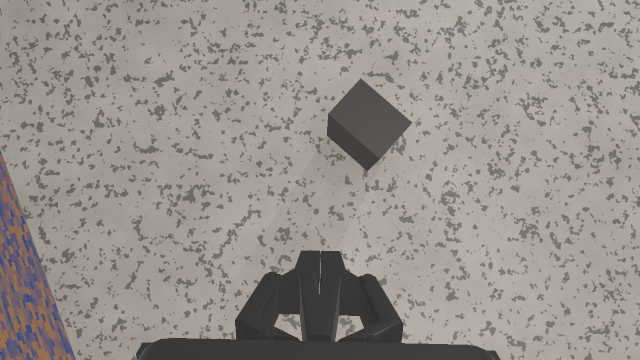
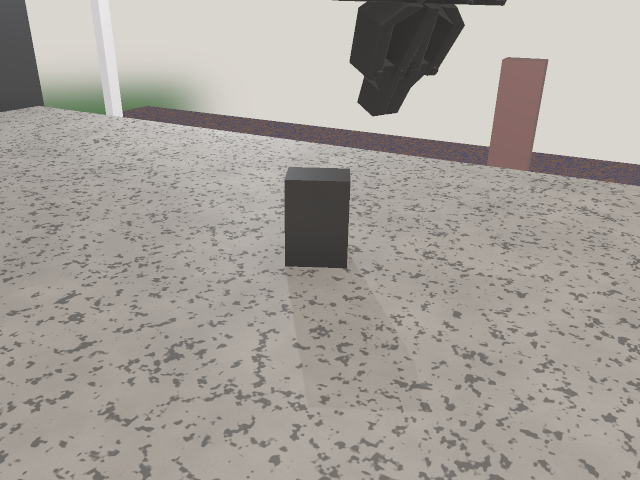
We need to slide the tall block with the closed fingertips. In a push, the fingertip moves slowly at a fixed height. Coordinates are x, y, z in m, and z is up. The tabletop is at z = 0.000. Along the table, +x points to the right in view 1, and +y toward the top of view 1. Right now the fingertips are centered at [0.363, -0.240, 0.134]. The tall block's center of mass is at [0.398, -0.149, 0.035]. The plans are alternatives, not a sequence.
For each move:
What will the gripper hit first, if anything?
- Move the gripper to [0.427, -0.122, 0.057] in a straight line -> The tall block
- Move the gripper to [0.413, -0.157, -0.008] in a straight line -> The tall block
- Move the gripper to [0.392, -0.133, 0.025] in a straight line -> The tall block
